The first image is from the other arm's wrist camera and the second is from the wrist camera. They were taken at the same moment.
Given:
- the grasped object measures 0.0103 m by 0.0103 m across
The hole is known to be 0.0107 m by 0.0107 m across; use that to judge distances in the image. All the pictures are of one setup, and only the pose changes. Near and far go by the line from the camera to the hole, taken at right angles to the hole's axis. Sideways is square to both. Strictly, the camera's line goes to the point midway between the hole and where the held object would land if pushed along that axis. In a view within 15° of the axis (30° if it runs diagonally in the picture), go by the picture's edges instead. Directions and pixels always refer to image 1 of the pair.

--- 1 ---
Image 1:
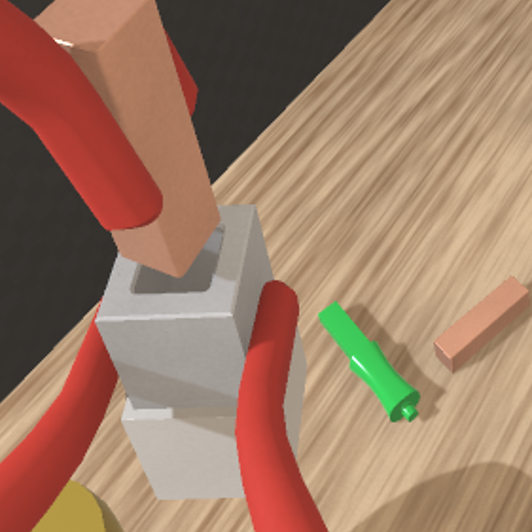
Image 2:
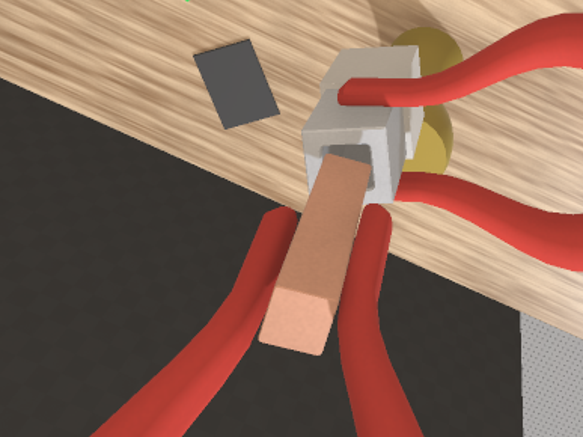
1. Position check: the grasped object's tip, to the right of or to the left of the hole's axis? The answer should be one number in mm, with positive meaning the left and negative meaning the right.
0.1

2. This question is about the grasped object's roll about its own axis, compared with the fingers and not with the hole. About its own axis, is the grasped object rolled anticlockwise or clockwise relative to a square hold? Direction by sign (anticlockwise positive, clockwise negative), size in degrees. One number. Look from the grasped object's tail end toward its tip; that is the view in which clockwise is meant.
-22

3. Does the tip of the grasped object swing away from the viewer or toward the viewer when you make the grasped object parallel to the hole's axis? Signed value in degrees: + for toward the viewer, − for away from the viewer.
4

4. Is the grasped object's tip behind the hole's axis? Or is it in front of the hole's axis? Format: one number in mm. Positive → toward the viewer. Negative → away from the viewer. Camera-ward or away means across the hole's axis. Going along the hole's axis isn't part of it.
-0.1

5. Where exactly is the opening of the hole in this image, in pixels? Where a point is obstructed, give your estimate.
(179, 257)

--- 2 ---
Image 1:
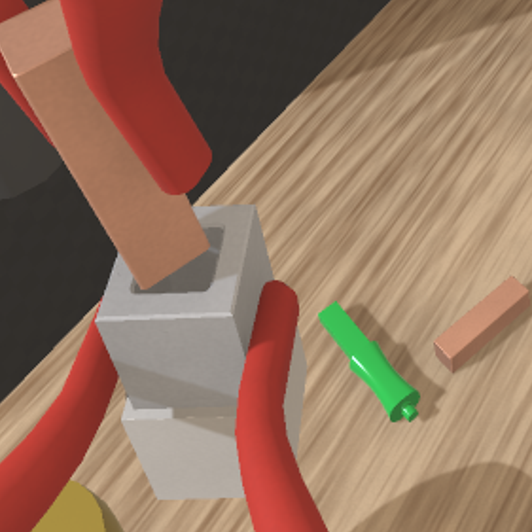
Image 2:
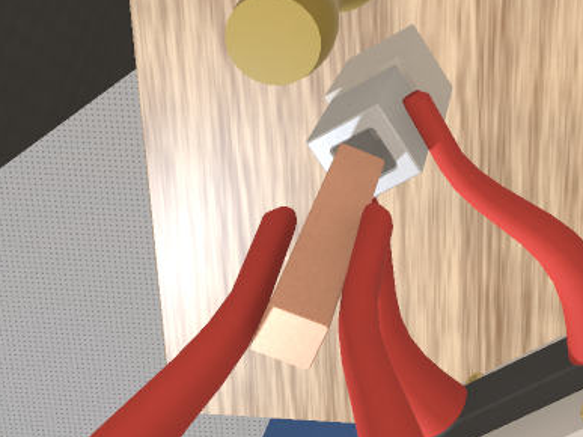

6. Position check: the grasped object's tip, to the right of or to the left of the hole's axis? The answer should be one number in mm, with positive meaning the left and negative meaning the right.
1.4

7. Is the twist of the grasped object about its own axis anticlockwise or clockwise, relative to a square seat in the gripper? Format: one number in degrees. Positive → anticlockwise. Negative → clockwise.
-28

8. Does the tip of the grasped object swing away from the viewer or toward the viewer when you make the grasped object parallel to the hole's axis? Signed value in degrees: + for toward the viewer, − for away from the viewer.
3

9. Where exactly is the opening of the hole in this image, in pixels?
(179, 257)
